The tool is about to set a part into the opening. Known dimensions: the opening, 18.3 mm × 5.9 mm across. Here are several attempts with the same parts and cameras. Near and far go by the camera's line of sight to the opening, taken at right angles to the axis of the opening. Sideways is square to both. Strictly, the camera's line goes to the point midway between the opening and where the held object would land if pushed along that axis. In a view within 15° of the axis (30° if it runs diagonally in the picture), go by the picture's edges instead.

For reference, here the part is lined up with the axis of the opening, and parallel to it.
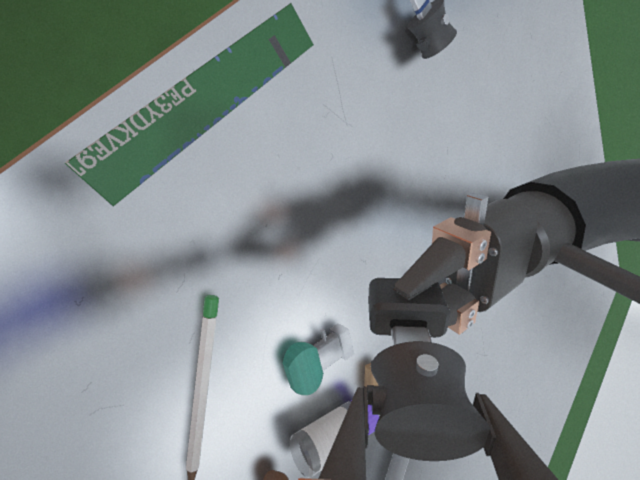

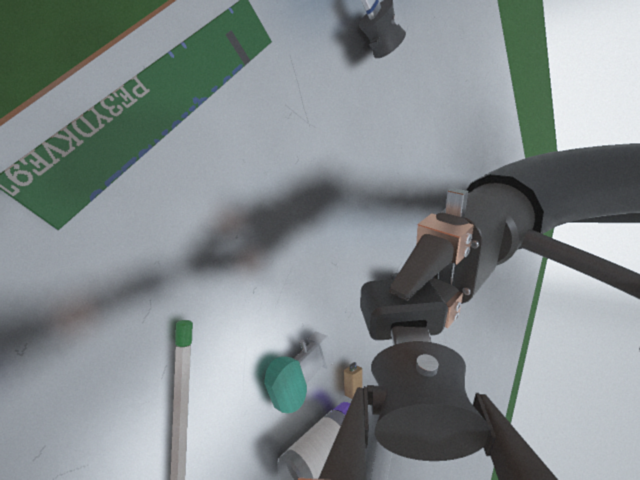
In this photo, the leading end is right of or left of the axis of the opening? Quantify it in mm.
left, 1 mm
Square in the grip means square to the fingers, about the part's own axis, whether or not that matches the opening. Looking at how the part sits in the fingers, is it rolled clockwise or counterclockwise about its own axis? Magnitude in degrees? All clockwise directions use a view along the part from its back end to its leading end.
0 degrees
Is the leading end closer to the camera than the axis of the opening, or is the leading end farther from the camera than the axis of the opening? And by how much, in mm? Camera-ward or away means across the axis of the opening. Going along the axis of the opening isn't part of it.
farther, 2 mm
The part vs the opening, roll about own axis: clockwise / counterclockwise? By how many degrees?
0 degrees
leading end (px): (409, 331)

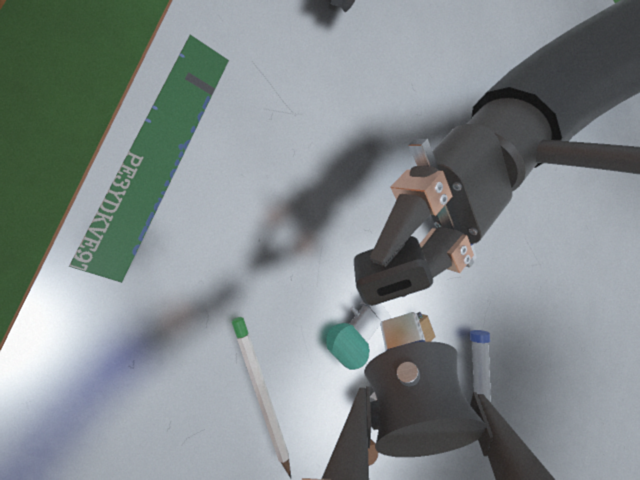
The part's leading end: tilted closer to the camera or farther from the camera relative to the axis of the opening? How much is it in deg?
closer, 7 degrees
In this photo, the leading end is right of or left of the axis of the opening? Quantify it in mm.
left, 1 mm
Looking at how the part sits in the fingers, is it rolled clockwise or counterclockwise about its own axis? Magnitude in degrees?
counterclockwise, 22 degrees
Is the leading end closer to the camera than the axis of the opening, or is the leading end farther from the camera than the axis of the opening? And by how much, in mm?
farther, 1 mm
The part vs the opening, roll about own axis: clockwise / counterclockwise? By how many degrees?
clockwise, 1 degree
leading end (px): (398, 319)
